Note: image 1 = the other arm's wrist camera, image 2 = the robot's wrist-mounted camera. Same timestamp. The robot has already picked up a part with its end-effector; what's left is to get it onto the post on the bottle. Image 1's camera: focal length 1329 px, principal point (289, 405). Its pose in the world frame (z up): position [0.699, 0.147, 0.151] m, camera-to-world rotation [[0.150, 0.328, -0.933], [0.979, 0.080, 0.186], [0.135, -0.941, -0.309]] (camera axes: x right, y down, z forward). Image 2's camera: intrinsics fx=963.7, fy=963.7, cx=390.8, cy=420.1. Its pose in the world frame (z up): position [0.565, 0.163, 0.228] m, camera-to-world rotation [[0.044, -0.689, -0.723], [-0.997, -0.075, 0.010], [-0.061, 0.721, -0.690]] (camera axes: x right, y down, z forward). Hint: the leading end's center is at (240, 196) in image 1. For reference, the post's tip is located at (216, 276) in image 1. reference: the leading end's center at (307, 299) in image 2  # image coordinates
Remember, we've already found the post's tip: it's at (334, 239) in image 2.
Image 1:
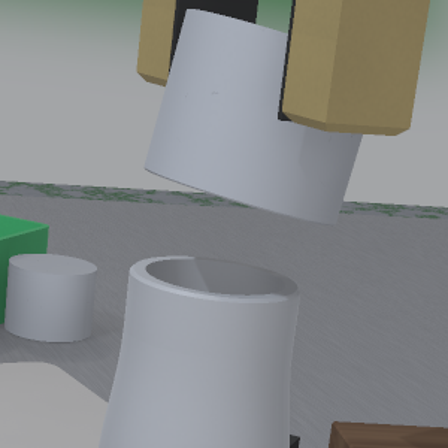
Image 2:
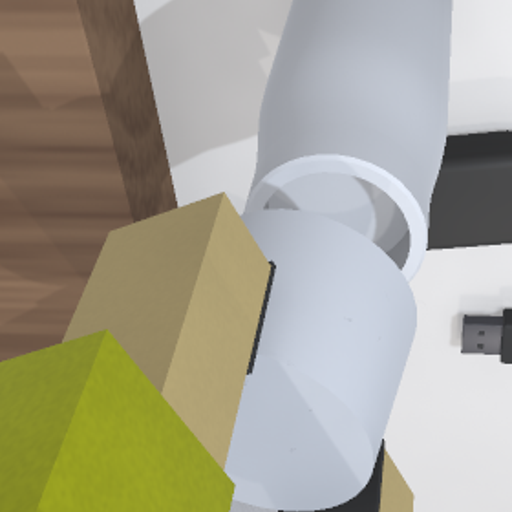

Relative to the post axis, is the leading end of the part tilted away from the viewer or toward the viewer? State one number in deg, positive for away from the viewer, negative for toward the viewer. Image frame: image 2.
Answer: -6

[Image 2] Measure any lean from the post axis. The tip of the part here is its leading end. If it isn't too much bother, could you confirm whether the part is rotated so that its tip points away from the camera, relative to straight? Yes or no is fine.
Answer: No

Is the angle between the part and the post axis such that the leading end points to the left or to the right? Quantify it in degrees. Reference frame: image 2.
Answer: 9 degrees right

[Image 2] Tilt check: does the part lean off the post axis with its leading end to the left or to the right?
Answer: Right

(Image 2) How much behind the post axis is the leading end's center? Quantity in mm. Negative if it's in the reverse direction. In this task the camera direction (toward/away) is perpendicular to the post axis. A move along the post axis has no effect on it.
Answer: 1.7

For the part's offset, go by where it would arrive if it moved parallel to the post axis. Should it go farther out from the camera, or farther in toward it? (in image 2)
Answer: Farther in toward the camera, 1.7 mm.

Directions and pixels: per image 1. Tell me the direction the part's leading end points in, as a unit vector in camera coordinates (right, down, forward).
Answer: [-0.29, 0.94, 0.19]

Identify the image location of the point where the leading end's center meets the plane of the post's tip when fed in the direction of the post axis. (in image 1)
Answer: (230, 276)

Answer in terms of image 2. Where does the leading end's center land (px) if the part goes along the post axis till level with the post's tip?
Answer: (318, 244)

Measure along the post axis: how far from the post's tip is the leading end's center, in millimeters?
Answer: 14.2 mm

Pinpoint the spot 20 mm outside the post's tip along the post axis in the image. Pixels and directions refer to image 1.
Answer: (229, 163)

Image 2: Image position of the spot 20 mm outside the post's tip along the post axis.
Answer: (320, 318)

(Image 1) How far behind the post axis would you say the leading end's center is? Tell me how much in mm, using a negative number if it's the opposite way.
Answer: 1.7
